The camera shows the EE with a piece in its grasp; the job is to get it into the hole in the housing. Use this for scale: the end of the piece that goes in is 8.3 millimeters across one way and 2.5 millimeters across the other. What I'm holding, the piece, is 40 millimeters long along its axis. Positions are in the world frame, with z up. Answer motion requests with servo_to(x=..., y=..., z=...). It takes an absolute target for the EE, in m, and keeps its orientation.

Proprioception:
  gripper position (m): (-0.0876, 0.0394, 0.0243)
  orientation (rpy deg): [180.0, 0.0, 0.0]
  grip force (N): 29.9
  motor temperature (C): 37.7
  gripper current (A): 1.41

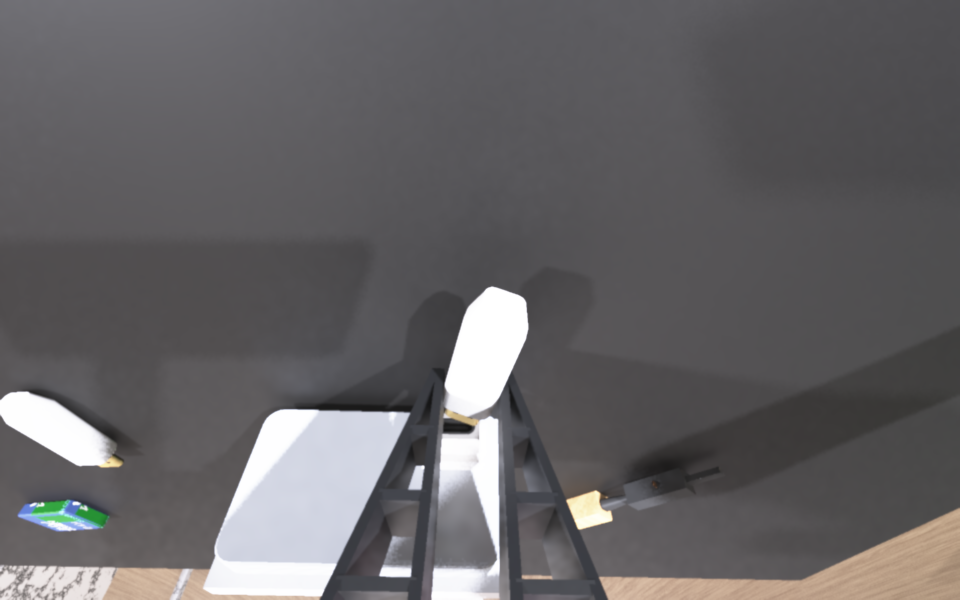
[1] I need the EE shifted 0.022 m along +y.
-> servo_to(x=-0.0876, y=0.0614, z=0.0243)
